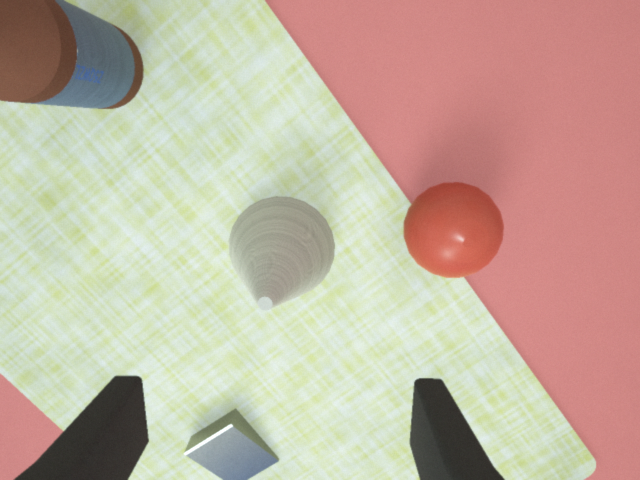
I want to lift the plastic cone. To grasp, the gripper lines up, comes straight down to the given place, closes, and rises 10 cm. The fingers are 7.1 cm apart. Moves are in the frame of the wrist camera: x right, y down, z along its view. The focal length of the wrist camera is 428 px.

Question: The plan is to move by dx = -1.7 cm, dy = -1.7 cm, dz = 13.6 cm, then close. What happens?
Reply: It's held firmly, and lifts cleanly.

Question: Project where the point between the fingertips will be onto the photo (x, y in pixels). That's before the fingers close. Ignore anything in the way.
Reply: (272, 289)

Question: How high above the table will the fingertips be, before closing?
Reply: 7.9 cm

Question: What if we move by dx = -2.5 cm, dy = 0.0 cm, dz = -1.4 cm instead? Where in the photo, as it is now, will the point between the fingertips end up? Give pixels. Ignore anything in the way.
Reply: (167, 436)
